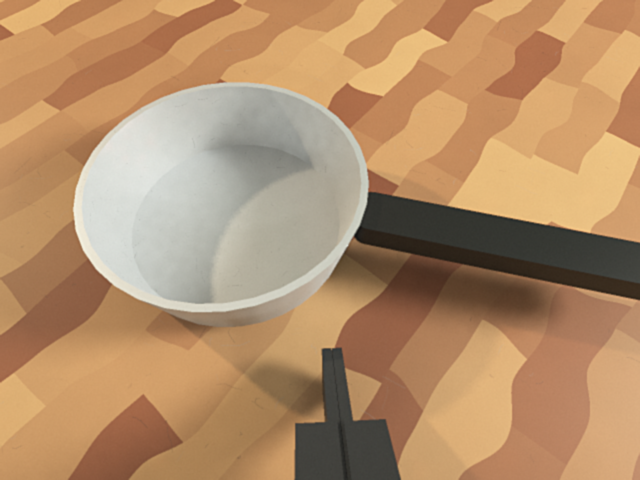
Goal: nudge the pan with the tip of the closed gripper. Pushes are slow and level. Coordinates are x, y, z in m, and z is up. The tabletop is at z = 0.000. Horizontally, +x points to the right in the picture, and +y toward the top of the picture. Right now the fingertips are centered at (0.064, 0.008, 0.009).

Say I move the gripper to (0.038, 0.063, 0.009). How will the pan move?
It slides along with almost no turn.
